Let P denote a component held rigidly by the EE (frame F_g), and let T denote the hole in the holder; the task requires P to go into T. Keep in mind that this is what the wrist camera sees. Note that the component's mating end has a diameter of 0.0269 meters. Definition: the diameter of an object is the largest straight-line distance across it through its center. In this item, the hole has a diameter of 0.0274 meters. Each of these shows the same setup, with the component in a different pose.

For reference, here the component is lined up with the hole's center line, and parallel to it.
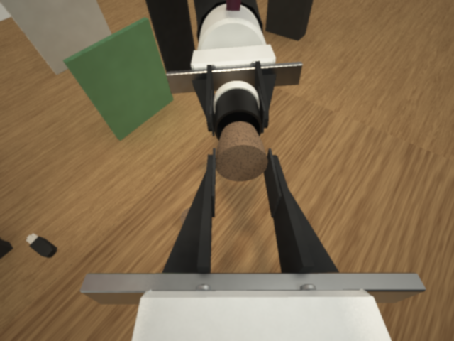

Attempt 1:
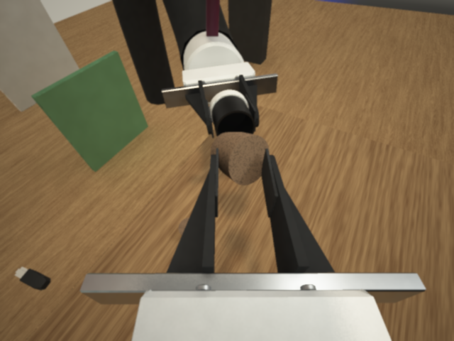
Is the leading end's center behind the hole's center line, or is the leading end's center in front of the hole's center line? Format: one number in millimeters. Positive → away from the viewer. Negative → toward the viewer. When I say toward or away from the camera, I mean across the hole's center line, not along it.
-8
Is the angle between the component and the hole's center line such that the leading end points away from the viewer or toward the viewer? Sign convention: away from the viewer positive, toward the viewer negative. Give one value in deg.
10.0
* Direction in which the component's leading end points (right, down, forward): [-0.54, -0.33, 0.77]
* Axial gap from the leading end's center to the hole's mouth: 30 mm

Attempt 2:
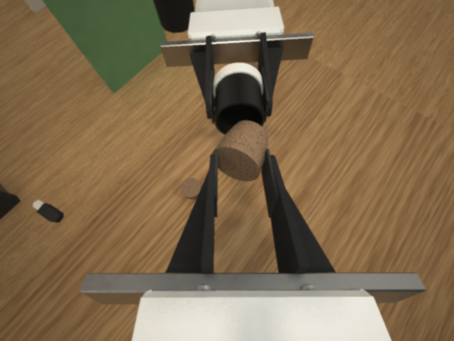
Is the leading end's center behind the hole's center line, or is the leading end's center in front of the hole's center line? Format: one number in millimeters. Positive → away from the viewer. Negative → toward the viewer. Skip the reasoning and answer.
4
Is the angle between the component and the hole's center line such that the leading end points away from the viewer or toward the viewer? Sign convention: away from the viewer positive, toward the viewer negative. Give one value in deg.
5.8
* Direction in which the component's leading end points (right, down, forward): [0.42, -0.77, 0.49]
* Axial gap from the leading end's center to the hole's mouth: 7 mm

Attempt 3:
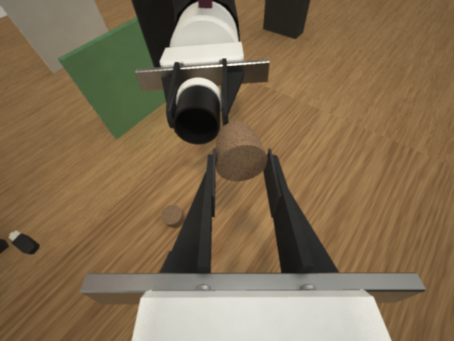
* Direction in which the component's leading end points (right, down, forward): [-0.12, -0.74, 0.66]
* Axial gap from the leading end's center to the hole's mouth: 9 mm

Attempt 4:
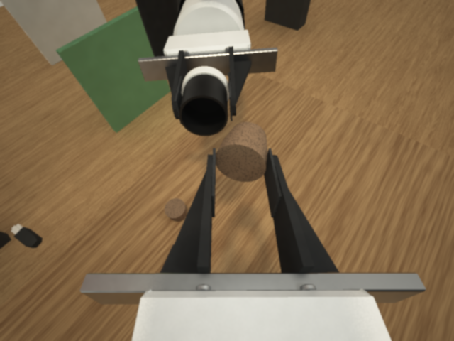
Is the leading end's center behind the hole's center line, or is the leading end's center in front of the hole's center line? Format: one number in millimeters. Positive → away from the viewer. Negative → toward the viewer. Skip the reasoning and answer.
8
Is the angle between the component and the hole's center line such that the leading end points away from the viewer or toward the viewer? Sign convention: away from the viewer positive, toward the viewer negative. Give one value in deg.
1.9
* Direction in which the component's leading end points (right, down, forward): [0.27, -0.72, 0.64]
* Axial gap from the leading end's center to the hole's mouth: 10 mm
